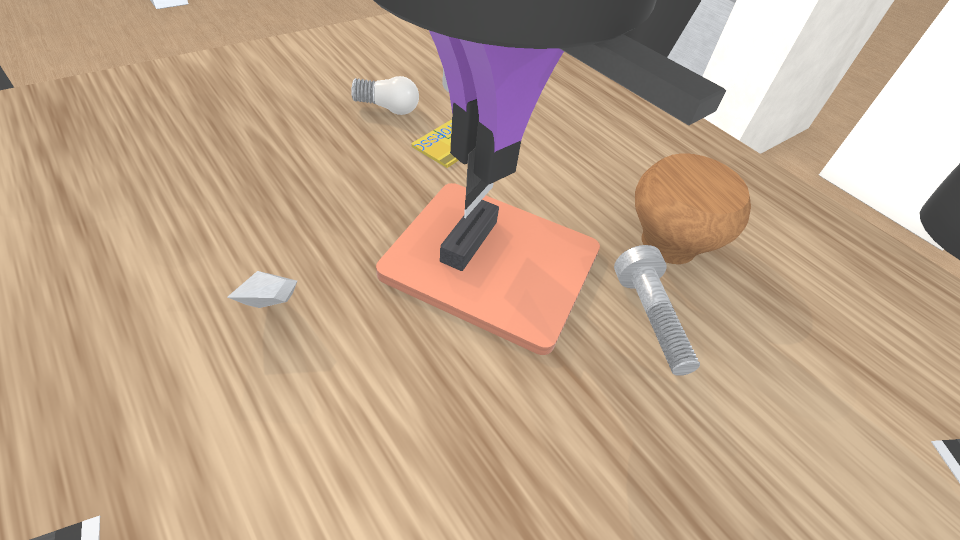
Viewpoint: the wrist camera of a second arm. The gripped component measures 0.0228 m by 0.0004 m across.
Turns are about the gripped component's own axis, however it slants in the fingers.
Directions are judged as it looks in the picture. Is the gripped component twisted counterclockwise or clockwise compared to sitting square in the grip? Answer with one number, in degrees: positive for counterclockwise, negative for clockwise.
22
